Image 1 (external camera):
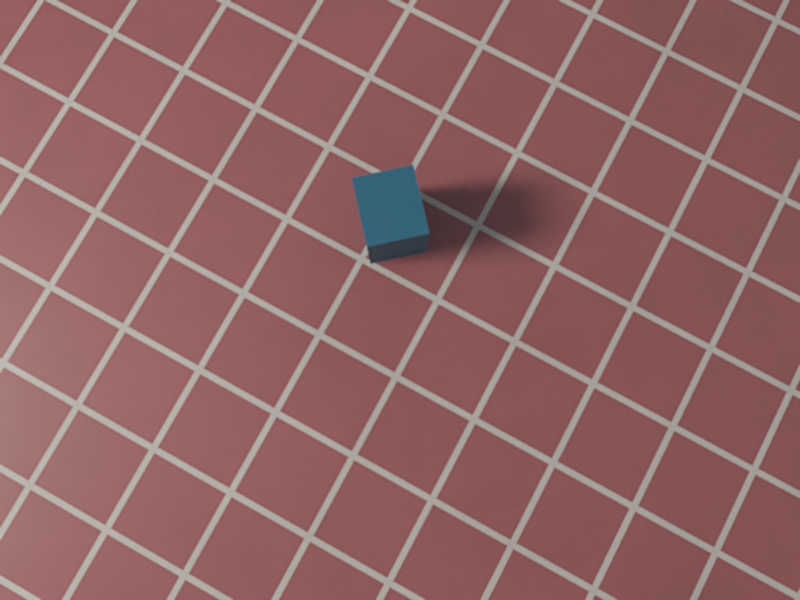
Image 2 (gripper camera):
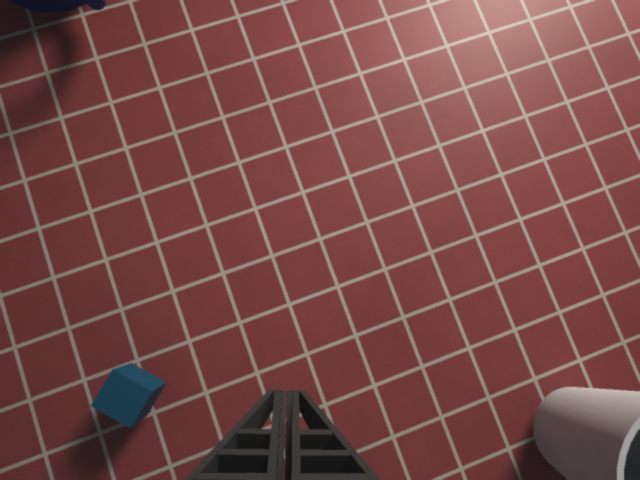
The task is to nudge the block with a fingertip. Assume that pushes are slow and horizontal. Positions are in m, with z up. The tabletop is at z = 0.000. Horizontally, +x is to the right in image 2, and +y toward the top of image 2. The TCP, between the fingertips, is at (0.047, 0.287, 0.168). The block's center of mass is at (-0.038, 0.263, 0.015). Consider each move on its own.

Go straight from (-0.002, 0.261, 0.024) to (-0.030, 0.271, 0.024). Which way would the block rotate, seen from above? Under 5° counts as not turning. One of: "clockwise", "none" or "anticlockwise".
anticlockwise

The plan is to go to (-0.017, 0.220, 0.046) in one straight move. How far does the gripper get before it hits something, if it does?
All the way

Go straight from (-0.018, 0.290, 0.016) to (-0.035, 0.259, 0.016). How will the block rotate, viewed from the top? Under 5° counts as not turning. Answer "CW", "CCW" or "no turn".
CW

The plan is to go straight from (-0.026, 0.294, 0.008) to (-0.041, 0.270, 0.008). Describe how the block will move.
It slides, and turns counterclockwise by about 25° (seen from above).

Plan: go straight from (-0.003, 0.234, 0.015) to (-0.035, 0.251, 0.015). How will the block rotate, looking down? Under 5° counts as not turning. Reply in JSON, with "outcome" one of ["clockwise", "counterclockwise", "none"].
{"outcome": "clockwise"}
